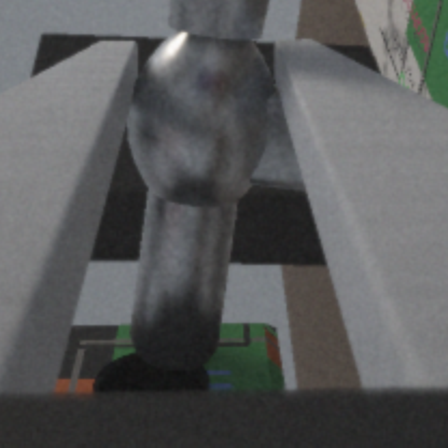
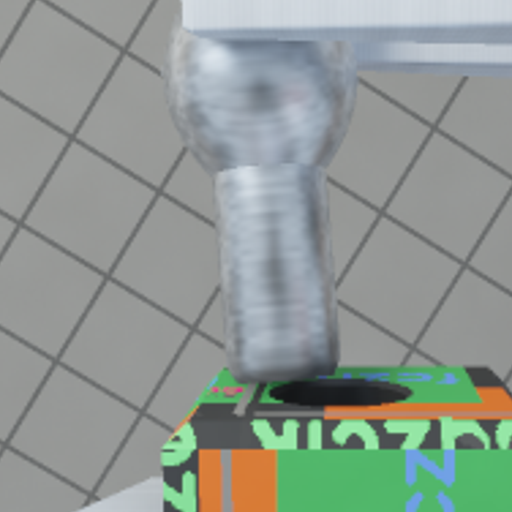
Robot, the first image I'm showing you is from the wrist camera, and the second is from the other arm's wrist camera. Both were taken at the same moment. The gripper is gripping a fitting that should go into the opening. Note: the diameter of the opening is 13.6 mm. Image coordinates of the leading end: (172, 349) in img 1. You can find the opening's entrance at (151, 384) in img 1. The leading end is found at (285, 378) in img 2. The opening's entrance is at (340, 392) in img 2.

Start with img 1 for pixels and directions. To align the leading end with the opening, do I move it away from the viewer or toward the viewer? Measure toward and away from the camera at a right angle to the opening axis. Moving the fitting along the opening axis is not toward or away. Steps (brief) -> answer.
Img 1: leading end at (172, 349), opening at (151, 384)
Img 2: leading end at (285, 378), opening at (340, 392)
Let g be the gap along the axis, d the offset away from img 1's camera, and s the offset to the right in img 1
s ≈ 2.8 mm
In img 1 it looks 3.9 mm out along the axis: 0.83 g + 0.56 d - 0.01 s = 3.9
In img 2 it looks -5.8 mm across the axis (right is positive): -1.0 d - 0.04 s = -5.8
Solving: g = 0.9 mm, d = 5.7 mm
=> Toward
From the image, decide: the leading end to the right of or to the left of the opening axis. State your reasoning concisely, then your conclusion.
Leading end at (172, 349), opening at (151, 384)
Gap along the axis ≈ 0.9 mm
Pushed straight in, it lands at (172, 356)
Its miss has a component of 21.6 px to the right
Scale that way ≈ 7.73 px/mm
Offset = 21.6 / 7.73 = 2.8 mm
=> Right
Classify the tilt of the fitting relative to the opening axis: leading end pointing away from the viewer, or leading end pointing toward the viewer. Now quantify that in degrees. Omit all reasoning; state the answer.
Toward, 4 degrees
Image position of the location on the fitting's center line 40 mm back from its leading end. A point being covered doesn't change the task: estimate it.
(212, 52)
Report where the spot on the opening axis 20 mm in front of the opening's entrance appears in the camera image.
(149, 232)
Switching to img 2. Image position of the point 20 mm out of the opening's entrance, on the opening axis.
(340, 194)
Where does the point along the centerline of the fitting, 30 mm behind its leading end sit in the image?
(261, 91)
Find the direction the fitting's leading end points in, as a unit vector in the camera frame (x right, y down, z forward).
[0.08, 1.00, 0.00]
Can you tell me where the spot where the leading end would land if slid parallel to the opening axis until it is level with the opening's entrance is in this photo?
(285, 387)
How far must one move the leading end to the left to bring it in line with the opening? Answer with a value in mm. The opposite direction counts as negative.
-5.7
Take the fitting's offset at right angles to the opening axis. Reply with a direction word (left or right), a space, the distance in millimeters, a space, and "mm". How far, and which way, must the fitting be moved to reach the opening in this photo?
right 5.7 mm
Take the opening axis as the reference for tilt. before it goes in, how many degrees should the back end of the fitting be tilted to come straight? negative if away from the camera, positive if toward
+8°
